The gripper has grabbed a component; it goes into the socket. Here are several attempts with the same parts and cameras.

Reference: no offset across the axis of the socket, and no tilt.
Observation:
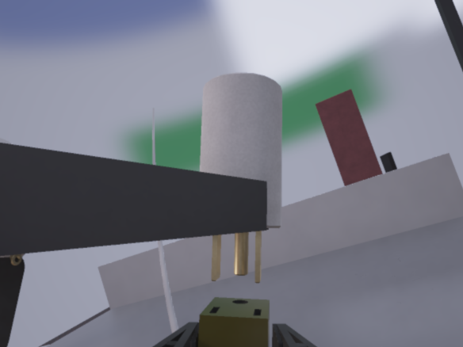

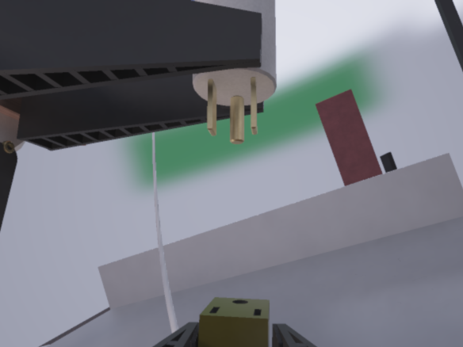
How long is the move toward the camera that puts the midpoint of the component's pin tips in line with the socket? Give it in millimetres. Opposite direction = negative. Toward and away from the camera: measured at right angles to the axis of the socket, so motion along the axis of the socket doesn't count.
-5
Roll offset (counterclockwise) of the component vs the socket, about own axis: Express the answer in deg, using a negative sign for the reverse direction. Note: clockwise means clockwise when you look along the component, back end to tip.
0.7
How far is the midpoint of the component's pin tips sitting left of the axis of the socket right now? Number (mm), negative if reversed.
2
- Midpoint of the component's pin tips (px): x=234, y=137
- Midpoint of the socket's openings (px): x=238, y=306
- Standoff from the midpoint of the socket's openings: 53 mm

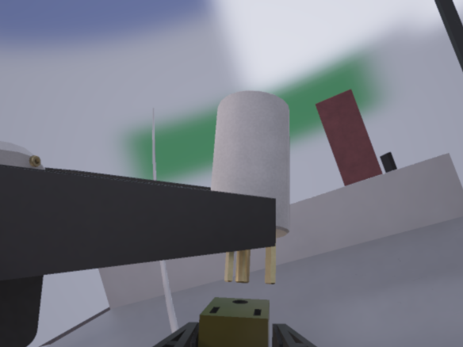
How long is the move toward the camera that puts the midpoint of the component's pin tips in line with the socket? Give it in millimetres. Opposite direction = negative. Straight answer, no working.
-1
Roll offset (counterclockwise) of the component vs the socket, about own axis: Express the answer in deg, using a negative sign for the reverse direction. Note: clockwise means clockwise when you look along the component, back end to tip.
17.1
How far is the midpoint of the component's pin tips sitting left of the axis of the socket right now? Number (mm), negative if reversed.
-2
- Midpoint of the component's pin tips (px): x=245, y=283
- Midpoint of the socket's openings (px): x=238, y=306
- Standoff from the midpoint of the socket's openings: 7 mm

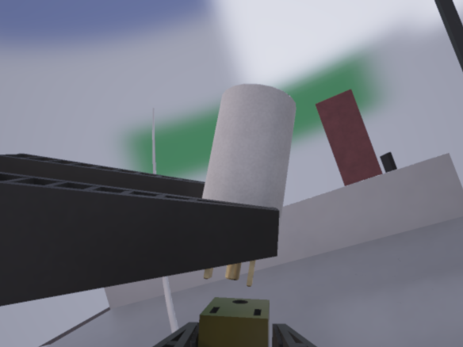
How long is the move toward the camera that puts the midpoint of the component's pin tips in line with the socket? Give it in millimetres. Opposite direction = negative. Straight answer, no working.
0
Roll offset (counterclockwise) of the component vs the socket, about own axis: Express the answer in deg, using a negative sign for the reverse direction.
2.1
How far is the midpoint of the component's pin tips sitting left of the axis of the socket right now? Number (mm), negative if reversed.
3
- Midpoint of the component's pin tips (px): x=229, y=280
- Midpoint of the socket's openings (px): x=238, y=306
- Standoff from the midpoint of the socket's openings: 8 mm

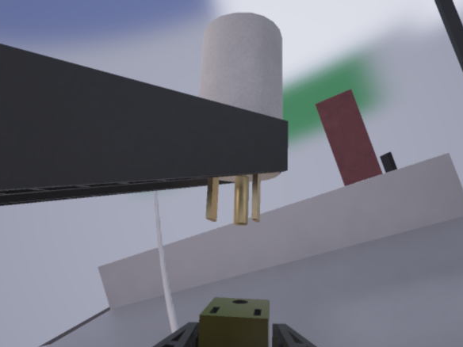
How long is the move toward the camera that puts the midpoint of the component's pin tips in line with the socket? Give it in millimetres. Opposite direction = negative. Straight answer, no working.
-8
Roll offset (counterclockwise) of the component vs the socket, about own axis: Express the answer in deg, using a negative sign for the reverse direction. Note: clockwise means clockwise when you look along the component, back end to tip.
-4.3
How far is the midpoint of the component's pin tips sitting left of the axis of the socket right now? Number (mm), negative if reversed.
1
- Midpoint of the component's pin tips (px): x=236, y=223
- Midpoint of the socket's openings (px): x=238, y=306
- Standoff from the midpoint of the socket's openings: 26 mm

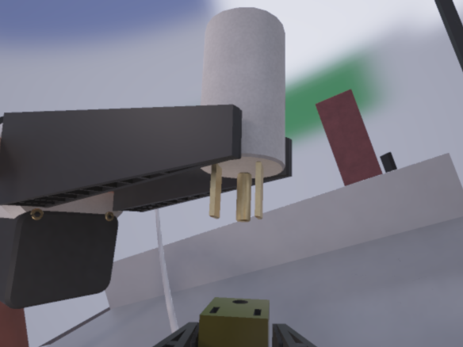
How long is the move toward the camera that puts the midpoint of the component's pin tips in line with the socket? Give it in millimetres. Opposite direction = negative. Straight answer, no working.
-7
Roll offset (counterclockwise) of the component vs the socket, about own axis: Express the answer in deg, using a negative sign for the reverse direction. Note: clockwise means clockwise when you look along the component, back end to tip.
-4.0
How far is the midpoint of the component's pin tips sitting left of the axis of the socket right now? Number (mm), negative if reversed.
0
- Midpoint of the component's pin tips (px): x=239, y=219
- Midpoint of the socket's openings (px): x=238, y=306
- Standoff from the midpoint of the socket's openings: 27 mm

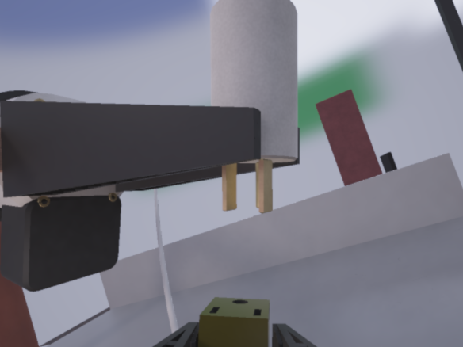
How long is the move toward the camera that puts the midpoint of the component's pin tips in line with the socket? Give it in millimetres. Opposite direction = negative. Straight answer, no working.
0
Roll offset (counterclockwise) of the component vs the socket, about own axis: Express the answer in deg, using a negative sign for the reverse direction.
-23.5
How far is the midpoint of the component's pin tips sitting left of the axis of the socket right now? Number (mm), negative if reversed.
-5
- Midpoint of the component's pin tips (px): x=254, y=209
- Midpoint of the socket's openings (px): x=238, y=306
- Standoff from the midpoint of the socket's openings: 30 mm

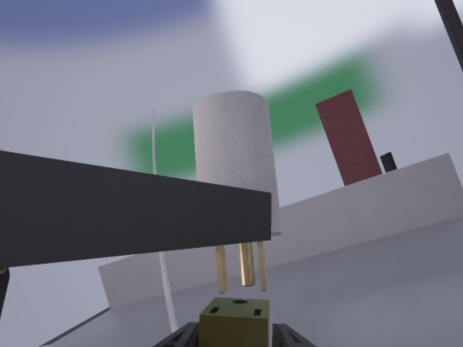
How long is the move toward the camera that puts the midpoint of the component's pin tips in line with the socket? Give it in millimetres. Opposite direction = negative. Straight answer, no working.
1
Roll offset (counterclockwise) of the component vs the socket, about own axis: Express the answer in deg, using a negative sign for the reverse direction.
-2.5
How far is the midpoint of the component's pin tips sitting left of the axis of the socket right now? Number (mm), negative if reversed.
-2
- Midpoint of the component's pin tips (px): x=246, y=288
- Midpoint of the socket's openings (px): x=238, y=306
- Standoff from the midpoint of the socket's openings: 5 mm
